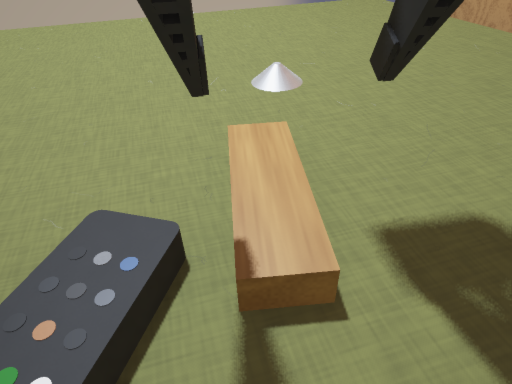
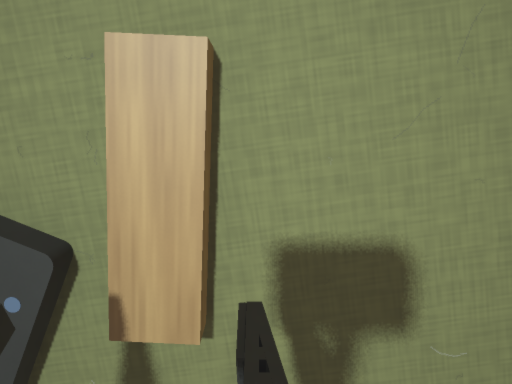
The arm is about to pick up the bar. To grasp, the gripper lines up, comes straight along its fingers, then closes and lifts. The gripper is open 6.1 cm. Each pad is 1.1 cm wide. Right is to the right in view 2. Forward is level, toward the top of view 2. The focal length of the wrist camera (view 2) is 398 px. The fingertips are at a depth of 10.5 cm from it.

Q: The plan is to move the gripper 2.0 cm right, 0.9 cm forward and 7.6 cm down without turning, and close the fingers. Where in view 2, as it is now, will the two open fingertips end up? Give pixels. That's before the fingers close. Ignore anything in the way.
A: [156, 216] and [291, 216]

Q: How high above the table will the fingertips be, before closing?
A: 0.2 cm

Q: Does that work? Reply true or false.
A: false

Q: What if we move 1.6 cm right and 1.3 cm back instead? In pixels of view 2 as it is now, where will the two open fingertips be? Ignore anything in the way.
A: [74, 359] and [299, 359]

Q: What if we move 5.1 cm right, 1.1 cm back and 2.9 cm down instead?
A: [214, 306] and [393, 306]
